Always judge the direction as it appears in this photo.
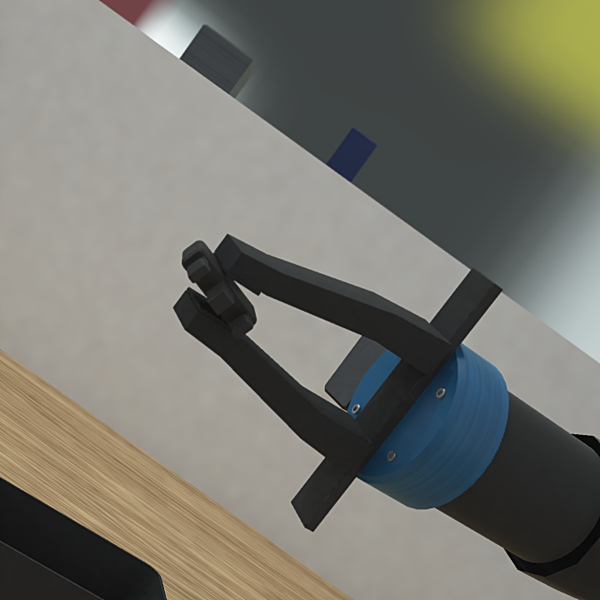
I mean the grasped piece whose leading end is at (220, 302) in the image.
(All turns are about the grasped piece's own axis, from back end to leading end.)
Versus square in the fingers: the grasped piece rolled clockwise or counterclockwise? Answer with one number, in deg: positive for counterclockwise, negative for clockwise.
-17
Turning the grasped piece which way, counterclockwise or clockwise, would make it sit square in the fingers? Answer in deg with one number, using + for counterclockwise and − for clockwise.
17
